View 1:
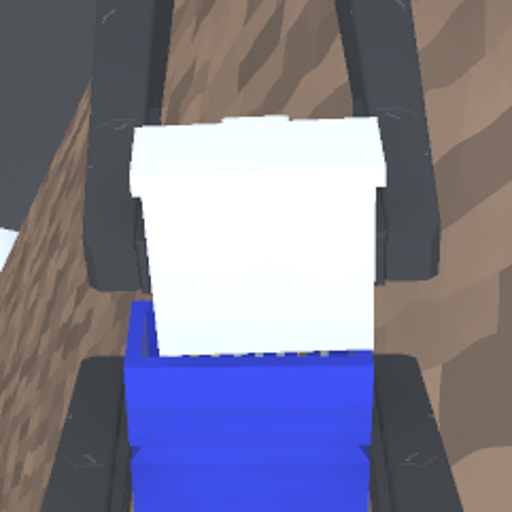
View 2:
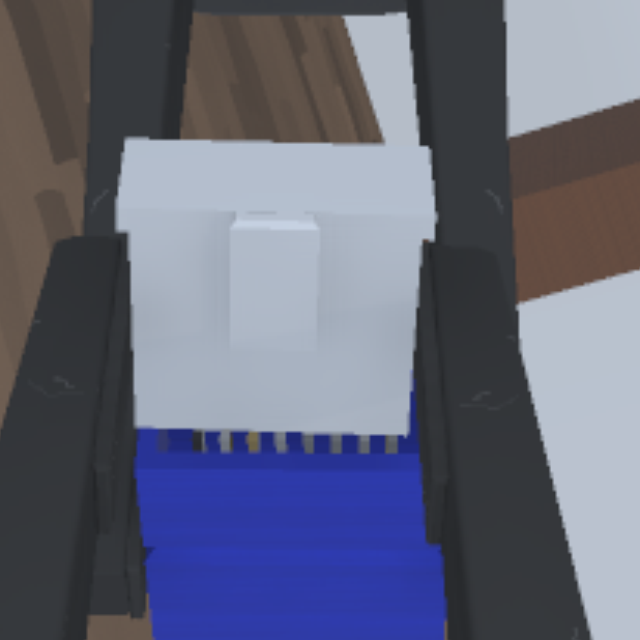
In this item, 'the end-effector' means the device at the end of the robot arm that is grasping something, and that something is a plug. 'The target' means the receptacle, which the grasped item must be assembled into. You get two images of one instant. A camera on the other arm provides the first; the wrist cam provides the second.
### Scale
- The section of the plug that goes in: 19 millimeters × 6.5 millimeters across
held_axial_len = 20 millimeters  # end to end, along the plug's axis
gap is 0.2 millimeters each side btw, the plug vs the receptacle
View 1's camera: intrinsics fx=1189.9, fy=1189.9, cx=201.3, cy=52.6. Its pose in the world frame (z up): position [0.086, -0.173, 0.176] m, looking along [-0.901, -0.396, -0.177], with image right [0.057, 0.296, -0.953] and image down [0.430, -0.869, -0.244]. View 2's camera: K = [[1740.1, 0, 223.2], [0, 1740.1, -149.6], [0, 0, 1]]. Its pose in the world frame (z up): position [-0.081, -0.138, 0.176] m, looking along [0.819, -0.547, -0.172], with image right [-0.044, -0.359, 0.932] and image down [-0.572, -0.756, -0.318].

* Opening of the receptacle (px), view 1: (247, 331)
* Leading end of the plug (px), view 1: (265, 328)
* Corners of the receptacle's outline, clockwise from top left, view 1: (145, 309), (349, 307), (356, 355), (140, 357)
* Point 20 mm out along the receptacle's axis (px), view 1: (244, 143)
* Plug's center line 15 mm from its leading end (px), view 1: (258, 198)
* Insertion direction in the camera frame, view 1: [0.03, 0.90, 0.43]
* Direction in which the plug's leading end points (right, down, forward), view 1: [0.06, 0.85, 0.52]
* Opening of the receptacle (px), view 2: (294, 411)
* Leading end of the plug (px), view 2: (271, 399)
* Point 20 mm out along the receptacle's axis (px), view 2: (290, 216)
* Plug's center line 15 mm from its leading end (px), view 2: (274, 239)
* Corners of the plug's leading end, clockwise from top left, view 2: (142, 361), (402, 368), (407, 438), (135, 430)
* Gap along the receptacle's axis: 1 mm
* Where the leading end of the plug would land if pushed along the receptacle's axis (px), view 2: (272, 405)
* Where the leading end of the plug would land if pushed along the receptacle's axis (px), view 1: (265, 335)
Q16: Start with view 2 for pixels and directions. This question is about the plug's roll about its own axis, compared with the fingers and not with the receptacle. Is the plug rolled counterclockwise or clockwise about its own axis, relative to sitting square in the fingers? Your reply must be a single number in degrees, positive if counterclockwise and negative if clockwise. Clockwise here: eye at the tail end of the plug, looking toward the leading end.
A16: 0.0
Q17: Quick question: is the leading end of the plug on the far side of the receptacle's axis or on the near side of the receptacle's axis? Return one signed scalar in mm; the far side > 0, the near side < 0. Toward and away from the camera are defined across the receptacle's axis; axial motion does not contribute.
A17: +1
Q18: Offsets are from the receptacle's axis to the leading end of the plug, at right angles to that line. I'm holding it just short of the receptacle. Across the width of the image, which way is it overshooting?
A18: To the left.
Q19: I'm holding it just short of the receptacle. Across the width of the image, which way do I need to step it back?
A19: To the right.
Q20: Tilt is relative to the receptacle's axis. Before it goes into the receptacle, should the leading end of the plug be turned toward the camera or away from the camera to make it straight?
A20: away
